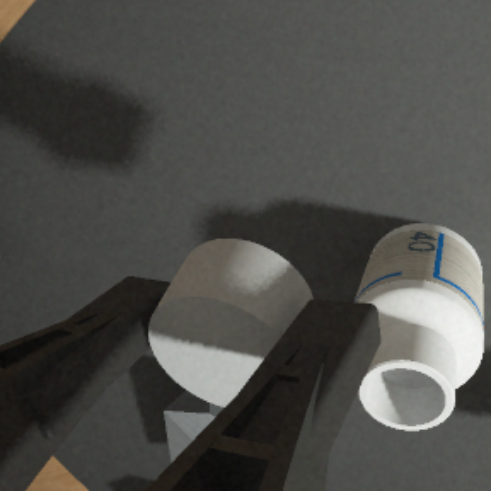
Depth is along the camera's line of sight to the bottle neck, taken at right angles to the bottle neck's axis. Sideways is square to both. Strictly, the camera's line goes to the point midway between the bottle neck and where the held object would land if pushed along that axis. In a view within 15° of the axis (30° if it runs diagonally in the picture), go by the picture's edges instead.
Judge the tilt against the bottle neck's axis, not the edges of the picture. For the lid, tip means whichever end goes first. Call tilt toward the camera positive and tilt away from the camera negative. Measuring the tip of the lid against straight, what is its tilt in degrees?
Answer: +6°
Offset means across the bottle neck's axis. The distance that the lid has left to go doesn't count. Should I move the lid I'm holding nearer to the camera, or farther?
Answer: I should move it farther.
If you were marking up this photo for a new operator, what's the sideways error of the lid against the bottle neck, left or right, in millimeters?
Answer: Left, 33 mm
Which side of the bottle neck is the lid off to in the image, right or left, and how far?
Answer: Left, 33 mm
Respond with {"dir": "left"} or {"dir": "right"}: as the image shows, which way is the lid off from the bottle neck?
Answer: {"dir": "left"}
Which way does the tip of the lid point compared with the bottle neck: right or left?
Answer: Left
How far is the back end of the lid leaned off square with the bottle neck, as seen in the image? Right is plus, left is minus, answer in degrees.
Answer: 5°
